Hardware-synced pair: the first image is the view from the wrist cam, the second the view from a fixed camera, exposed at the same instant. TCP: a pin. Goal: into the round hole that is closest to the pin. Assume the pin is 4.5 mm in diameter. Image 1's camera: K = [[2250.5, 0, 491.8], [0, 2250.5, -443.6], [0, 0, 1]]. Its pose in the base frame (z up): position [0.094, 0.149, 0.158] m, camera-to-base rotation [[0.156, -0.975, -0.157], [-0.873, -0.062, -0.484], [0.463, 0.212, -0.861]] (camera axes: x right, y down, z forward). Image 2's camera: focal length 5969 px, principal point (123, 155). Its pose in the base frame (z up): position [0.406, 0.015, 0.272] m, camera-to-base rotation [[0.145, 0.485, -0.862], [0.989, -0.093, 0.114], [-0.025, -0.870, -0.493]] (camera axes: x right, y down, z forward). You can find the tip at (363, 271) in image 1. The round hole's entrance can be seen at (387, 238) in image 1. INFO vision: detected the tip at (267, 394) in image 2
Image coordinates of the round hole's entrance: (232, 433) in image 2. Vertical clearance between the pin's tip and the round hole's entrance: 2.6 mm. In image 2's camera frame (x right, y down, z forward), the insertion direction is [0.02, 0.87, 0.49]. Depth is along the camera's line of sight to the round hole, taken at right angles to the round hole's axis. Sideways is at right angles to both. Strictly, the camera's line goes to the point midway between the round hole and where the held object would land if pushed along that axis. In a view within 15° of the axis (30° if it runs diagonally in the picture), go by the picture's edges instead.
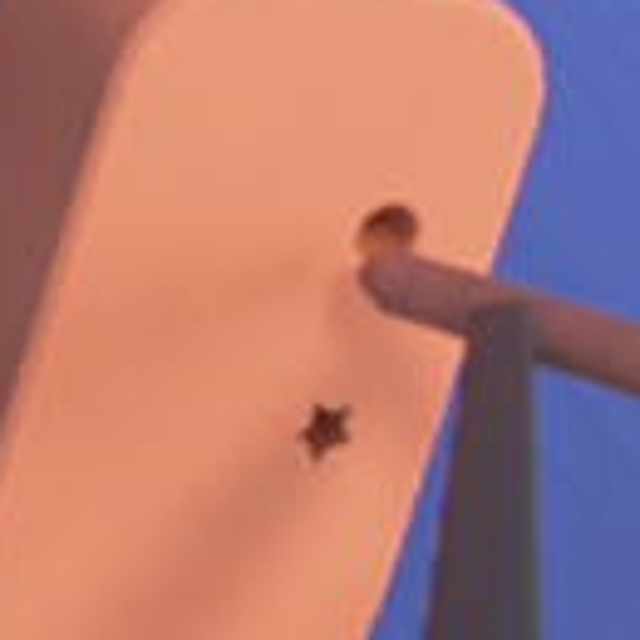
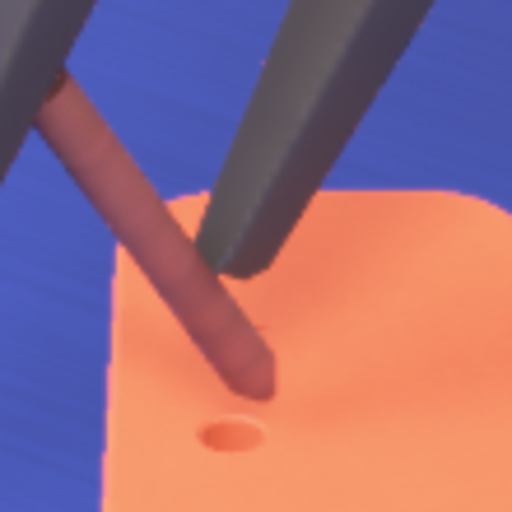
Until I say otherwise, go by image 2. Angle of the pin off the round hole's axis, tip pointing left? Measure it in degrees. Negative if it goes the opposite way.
-27

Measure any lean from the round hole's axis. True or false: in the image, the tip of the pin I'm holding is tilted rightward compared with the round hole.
True

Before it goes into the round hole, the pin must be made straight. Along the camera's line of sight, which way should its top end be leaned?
Away from the camera

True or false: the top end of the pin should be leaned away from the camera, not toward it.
True

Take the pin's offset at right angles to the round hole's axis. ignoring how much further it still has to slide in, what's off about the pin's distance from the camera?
it's too far

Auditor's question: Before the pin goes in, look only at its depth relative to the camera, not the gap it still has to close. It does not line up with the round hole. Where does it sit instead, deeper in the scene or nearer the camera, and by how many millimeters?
Deeper in the scene, 1.4 mm

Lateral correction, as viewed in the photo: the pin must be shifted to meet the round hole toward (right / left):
Left
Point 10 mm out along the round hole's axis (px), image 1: (450, 307)
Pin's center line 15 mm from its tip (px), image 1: (545, 330)
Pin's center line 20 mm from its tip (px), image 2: (145, 227)
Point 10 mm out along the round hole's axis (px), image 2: (230, 322)
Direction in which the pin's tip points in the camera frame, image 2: [0.47, 0.65, 0.59]
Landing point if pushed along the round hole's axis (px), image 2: (268, 423)
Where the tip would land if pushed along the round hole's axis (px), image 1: (348, 254)

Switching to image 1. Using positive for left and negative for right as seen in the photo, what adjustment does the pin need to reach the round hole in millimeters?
-2.8 mm
